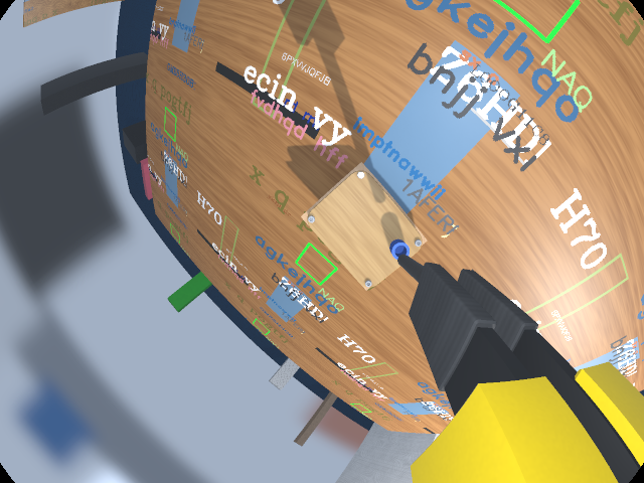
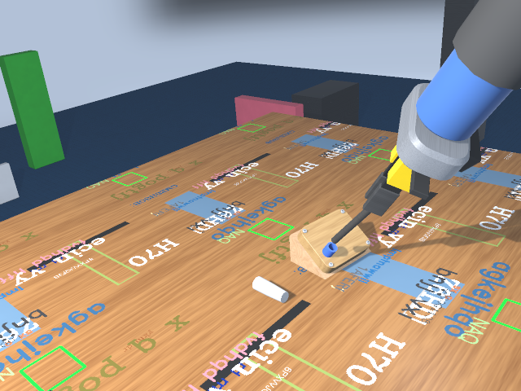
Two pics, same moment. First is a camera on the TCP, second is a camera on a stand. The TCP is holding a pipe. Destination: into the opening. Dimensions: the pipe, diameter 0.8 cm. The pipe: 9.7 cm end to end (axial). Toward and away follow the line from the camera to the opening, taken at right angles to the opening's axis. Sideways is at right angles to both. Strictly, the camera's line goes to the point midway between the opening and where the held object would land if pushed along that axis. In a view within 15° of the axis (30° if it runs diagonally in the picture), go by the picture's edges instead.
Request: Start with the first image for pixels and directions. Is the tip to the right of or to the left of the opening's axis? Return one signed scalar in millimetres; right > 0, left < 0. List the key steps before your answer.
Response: Tip at x=403, y=260, opening at x=400, y=251
Gap along the axis ≈ 12.2 mm
Pushed straight in, it lands at x=400, y=255
Its miss has a component of 0.3 px left
Scale that way ≈ 1.36 px/mm
Offset = 0.3 / 1.36 = 0.2 mm
=> -0.2

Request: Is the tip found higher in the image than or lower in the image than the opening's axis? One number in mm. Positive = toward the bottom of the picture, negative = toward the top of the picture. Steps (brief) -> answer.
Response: Tip at x=403, y=260, opening at x=400, y=251
Gap along the axis ≈ 12.2 mm
Pushed straight in, it lands at x=400, y=255
Its miss has a component of 4.2 px toward the bottom of the picture
Scale that way ≈ 1.38 px/mm
Offset = 4.2 / 1.38 = 3.0 mm
=> +3.0

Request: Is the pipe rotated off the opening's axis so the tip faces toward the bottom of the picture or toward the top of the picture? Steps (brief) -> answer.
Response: Tip at x=403, y=260
30 mm back along its center line: x=414, y=268
If it were straight, that would be at x=412, y=274
The difference has a component of 5.6 px toward the top of the picture
At about 1.76 px/mm, that's 5.6 / 1.76 = 3.2 mm
Its tail end leans asin(3.2 / 30) = 6° that way, so its tip points toward the bottom of the picture
=> down
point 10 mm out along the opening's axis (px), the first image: x=403, y=254
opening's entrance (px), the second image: x=332, y=247
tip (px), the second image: x=334, y=240
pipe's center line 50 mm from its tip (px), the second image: x=358, y=218
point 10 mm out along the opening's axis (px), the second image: x=335, y=242
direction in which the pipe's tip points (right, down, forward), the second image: [-0.41, 0.53, 0.74]
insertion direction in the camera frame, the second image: [-0.32, 0.57, 0.76]
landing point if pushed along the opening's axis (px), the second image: x=329, y=246
